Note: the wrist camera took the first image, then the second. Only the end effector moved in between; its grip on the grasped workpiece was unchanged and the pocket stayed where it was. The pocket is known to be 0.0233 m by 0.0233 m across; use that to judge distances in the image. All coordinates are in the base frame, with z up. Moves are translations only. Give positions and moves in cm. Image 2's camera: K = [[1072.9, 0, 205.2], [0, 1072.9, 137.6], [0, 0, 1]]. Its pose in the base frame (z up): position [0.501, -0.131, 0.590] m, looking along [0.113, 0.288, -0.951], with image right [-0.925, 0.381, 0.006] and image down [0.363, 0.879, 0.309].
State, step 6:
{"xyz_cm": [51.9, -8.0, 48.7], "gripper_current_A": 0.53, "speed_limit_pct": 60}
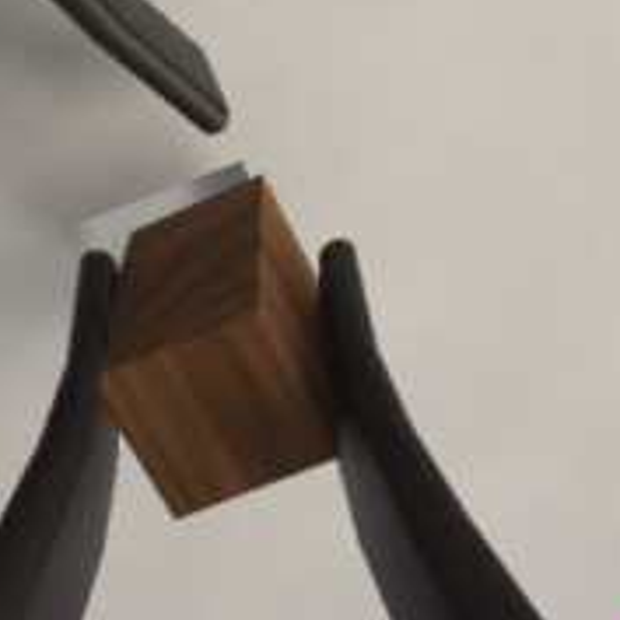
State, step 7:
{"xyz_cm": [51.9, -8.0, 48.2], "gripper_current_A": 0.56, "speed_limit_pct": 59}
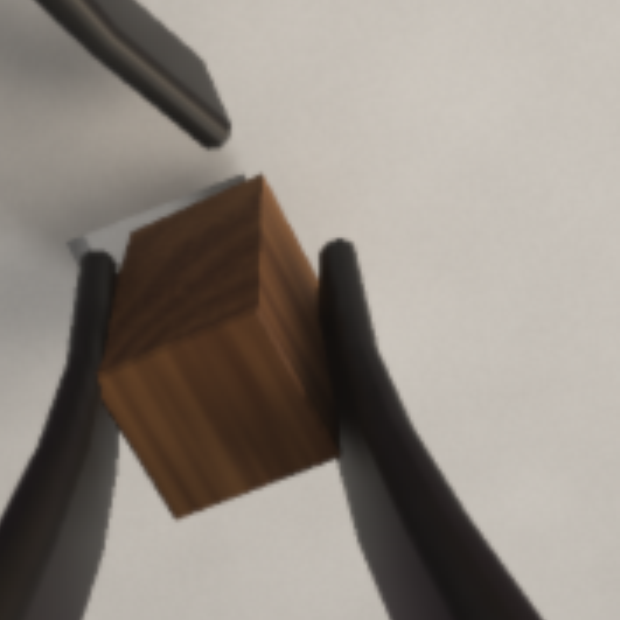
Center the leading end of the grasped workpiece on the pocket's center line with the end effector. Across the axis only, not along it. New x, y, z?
[52.5, -7.7, 48.2]
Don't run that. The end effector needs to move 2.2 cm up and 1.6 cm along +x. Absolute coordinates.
[53.5, -8.0, 50.4]
